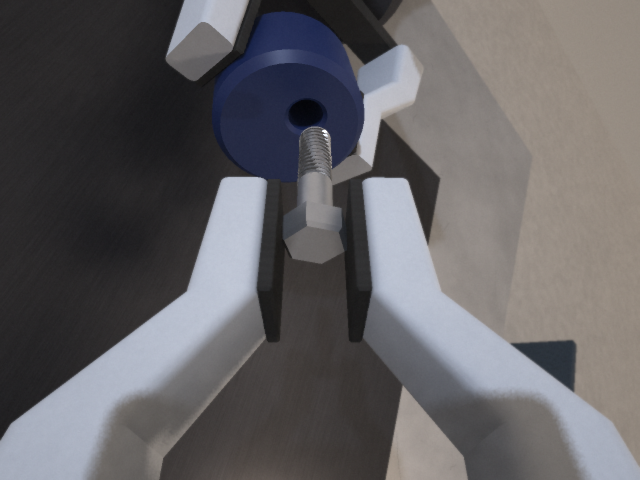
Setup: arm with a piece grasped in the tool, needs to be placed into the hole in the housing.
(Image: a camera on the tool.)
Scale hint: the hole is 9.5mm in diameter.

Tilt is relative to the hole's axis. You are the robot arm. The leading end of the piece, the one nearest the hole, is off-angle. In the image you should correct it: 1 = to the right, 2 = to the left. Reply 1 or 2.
2
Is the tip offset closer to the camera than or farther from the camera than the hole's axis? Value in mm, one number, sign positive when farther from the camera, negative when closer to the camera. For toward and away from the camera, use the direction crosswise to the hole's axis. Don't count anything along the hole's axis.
-1.4
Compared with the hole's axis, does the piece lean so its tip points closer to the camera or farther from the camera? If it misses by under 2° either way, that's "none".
none
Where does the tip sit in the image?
x=315, y=138
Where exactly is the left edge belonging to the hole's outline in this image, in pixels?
x=288, y=120
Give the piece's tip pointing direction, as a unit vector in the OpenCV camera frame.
[-0.01, -0.78, 0.63]
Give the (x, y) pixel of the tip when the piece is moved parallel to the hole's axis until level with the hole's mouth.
x=310, y=112
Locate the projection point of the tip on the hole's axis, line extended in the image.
x=310, y=144
